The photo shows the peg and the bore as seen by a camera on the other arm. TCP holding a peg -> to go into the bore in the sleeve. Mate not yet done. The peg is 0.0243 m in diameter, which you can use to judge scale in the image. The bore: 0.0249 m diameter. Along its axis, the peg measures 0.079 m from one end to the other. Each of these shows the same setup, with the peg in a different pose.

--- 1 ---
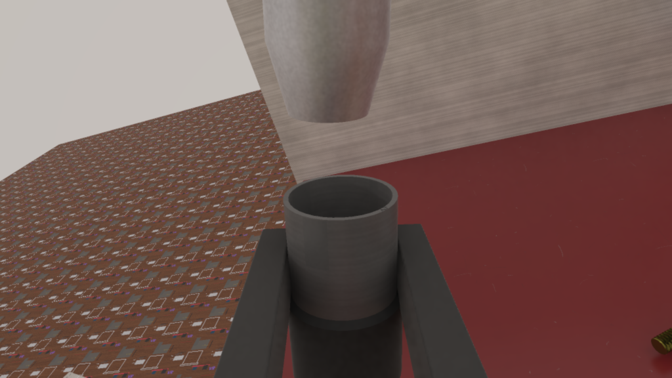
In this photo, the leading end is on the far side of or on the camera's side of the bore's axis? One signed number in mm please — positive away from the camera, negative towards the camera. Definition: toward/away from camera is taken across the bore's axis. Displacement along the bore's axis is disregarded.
-7

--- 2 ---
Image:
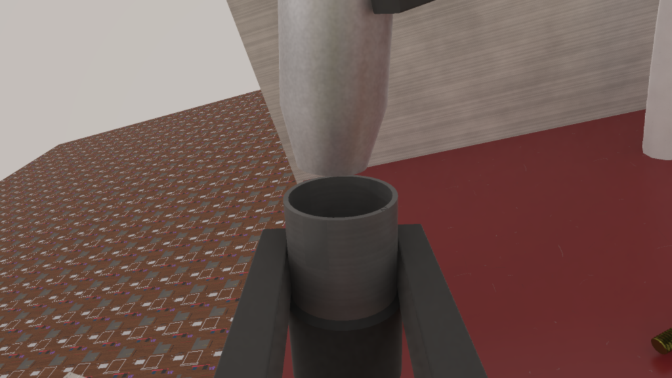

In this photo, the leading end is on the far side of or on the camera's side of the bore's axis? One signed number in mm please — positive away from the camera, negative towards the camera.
2

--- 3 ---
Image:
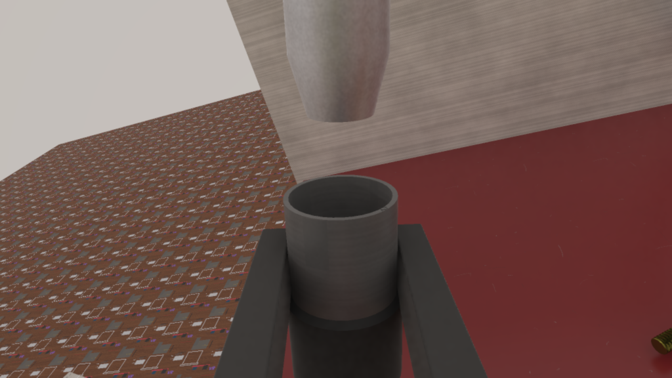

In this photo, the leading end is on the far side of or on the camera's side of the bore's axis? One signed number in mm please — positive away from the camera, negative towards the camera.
12

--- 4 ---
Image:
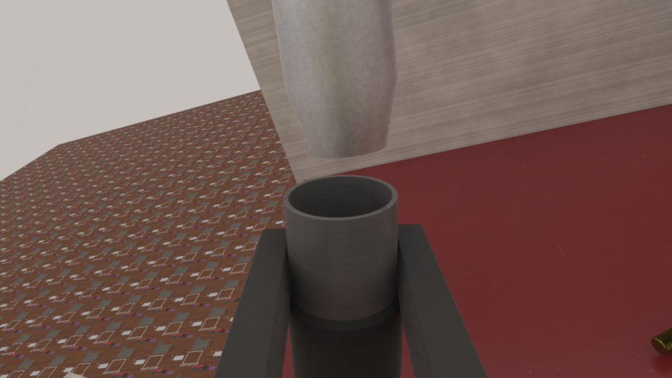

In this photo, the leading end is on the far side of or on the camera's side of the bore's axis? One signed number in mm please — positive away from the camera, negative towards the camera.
-3

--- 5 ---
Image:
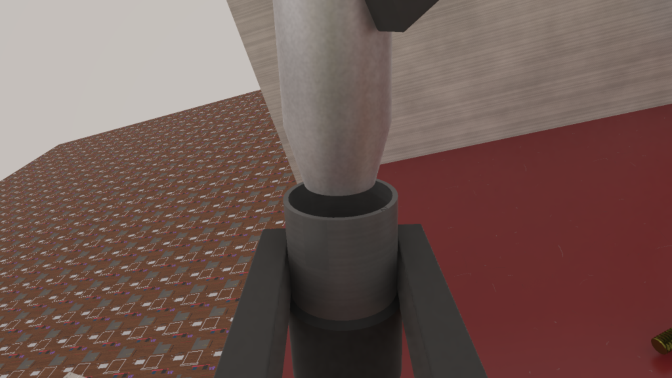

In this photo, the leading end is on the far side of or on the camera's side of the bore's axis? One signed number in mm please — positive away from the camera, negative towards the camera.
0

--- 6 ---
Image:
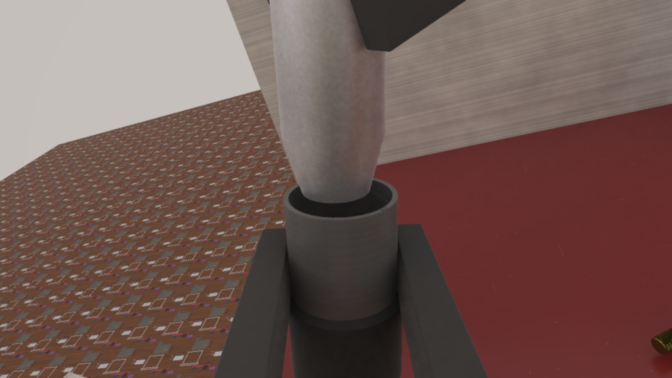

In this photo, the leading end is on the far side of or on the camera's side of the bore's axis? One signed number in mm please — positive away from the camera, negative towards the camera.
3
